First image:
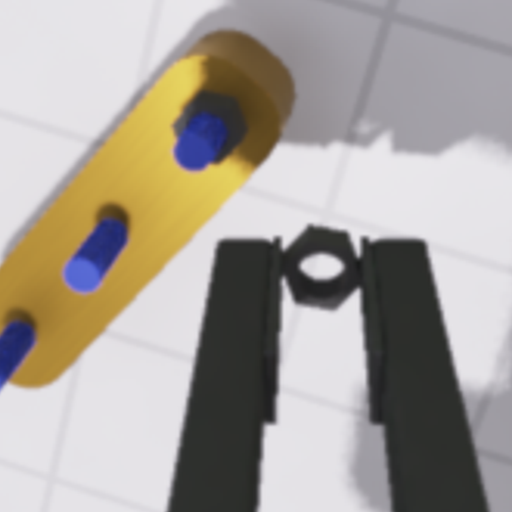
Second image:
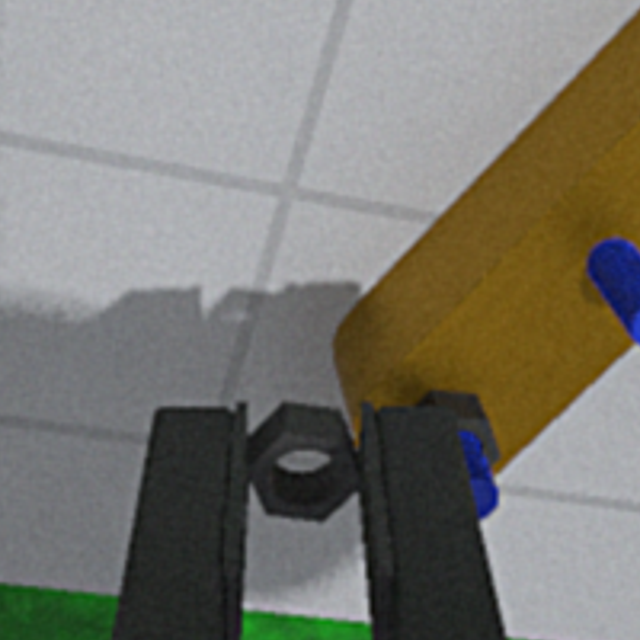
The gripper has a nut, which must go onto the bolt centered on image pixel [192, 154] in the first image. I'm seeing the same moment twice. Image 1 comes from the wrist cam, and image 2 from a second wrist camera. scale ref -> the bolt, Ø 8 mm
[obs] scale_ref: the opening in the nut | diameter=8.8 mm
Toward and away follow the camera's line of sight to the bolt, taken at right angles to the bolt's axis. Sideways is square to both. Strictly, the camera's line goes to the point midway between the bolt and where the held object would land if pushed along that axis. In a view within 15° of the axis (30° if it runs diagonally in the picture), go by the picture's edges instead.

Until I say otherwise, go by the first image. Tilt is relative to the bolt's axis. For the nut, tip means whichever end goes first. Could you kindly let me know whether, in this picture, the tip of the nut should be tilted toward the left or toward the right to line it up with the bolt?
The tip should be tilted toward the right.
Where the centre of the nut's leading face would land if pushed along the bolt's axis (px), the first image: x=325, y=243
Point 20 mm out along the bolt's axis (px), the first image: x=160, y=201
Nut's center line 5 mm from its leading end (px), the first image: x=321, y=271
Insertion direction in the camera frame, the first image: [0.12, -0.26, 0.96]
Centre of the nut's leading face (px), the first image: x=322, y=257
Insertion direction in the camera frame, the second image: [-0.12, -0.41, 0.91]
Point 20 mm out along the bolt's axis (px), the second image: x=515, y=612
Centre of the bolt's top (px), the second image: x=473, y=502
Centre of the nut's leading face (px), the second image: x=302, y=443
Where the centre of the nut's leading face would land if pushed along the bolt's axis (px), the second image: x=297, y=419
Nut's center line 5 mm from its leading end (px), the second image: x=303, y=469
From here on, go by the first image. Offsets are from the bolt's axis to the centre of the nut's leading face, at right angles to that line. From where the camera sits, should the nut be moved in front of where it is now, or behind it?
in front
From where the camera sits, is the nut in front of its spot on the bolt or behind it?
behind
